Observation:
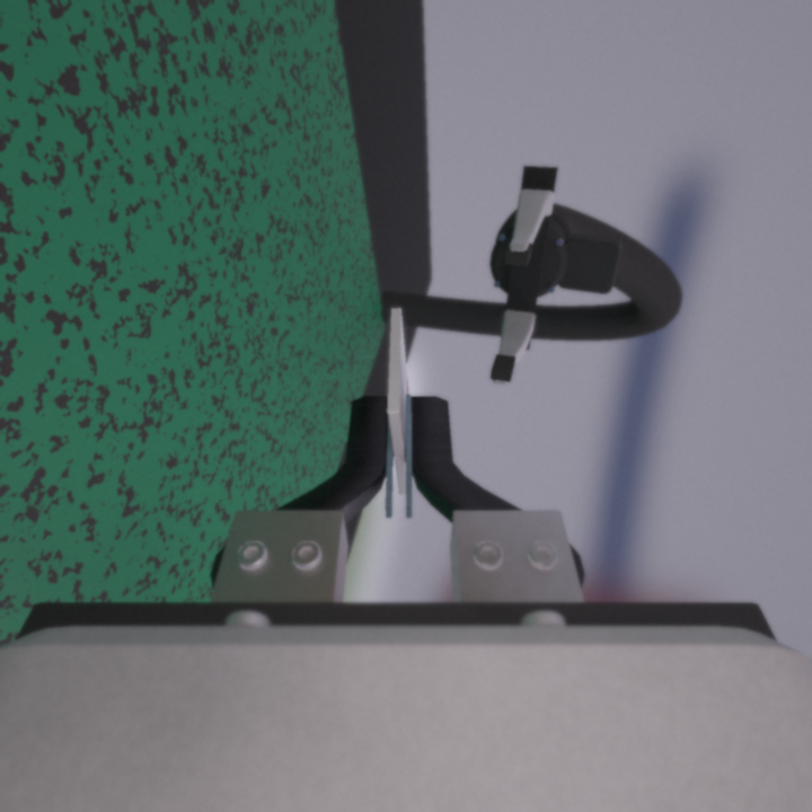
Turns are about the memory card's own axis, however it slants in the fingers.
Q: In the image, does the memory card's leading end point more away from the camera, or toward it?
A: away
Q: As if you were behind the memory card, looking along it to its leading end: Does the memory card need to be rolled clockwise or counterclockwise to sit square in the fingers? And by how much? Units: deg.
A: clockwise, 4°
